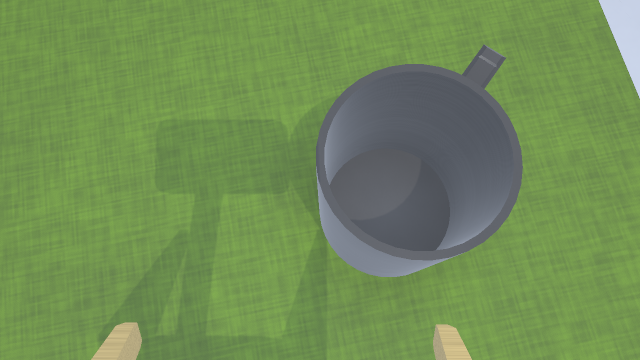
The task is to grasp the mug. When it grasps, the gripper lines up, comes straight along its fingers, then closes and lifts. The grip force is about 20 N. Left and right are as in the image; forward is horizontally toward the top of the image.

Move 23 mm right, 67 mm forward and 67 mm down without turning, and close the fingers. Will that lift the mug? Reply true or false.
true

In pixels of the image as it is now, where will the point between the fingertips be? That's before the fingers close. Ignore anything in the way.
(357, 157)

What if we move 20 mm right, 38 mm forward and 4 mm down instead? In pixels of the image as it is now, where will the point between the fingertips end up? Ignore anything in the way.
(362, 187)

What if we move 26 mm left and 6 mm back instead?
(177, 356)
